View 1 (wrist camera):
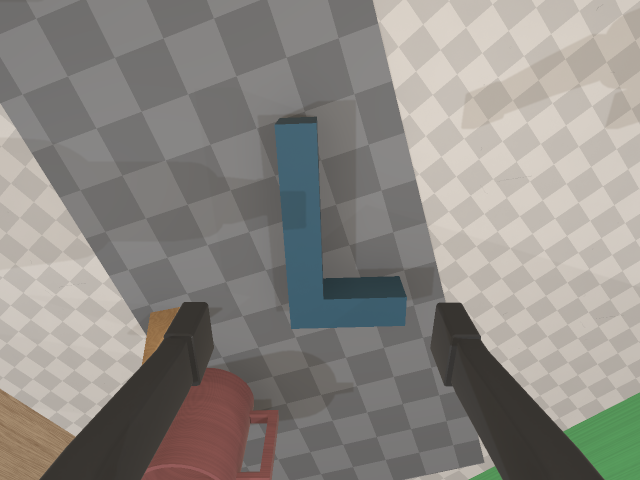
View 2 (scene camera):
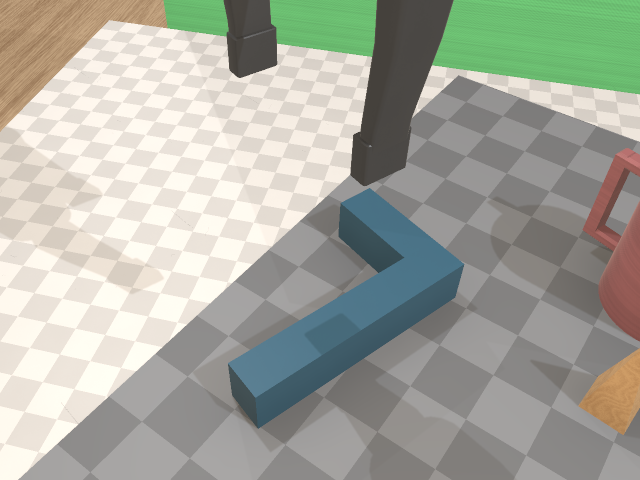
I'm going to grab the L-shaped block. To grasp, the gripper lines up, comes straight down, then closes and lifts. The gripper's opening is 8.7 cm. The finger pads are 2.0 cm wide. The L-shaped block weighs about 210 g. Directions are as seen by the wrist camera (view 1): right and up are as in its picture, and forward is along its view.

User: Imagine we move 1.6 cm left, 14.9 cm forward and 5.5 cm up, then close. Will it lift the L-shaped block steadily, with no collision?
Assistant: Yes

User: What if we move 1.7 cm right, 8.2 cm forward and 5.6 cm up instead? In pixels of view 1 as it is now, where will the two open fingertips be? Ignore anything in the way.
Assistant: (277, 202) and (422, 203)

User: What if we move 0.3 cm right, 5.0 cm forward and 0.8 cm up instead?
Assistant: (244, 289) and (411, 289)
